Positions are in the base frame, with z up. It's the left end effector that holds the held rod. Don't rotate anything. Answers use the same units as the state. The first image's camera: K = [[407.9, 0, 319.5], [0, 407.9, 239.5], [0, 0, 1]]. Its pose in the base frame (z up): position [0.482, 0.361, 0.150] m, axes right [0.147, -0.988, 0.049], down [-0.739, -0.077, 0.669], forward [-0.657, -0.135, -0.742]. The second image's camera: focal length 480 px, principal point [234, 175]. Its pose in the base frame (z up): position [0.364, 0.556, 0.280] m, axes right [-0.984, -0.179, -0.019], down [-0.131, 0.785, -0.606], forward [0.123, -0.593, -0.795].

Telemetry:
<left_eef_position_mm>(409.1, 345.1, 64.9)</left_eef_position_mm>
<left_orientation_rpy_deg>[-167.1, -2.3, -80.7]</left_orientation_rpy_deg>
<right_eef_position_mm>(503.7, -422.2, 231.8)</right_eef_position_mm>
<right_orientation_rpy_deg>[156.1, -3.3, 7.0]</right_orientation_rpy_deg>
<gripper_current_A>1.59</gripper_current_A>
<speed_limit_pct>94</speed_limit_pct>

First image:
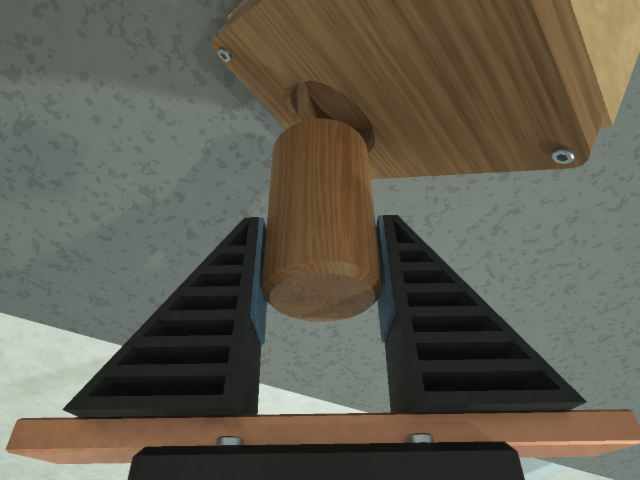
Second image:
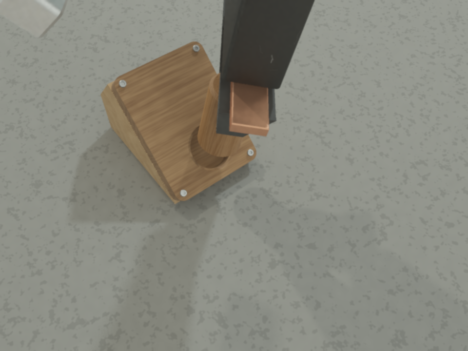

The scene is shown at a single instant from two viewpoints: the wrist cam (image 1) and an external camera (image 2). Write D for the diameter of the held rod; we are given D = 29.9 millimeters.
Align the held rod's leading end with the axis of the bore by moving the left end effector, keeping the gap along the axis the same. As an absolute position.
(409.5, 348.0, 63.4)
